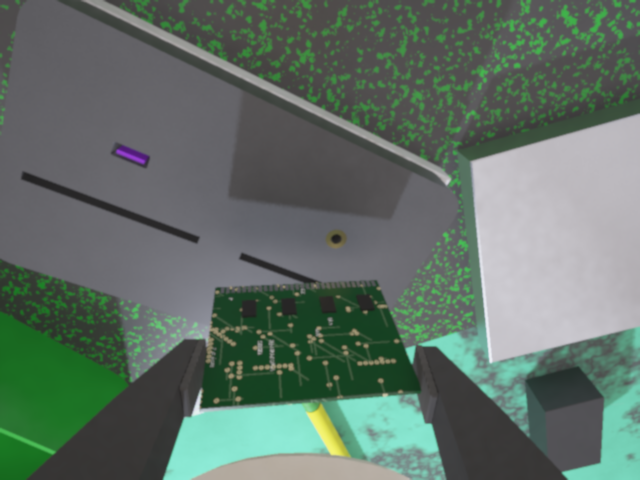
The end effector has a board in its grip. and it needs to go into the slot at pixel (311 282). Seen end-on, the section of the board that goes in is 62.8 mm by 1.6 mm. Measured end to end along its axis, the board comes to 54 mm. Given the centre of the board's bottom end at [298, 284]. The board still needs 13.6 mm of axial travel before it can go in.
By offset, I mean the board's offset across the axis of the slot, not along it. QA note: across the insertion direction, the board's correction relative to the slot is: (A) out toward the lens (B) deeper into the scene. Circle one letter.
B
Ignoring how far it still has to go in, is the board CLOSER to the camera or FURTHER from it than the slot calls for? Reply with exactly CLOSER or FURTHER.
CLOSER
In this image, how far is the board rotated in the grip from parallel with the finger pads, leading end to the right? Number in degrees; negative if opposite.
-7.8
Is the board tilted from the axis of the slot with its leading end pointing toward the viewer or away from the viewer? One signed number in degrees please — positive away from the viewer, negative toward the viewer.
-2.4
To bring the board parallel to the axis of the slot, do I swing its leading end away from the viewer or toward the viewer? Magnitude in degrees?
2.4° away
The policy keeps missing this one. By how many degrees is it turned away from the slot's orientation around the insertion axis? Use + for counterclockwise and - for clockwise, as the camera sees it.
24.0°
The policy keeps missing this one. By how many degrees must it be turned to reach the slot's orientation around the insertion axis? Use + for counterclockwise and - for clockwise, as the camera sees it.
-24.0°
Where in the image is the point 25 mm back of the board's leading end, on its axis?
[304, 329]
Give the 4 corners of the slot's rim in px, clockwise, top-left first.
[241, 252], [378, 303], [374, 309], [238, 259]
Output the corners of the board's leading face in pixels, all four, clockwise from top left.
[218, 286], [374, 279], [373, 283], [218, 290]
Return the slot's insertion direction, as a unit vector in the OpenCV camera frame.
[-0.06, -0.48, 0.87]
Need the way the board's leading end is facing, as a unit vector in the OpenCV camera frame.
[-0.13, -0.51, 0.85]
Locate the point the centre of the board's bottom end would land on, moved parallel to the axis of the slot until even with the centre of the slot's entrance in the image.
[297, 266]
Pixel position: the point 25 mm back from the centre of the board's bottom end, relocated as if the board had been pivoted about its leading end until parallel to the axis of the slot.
[299, 327]
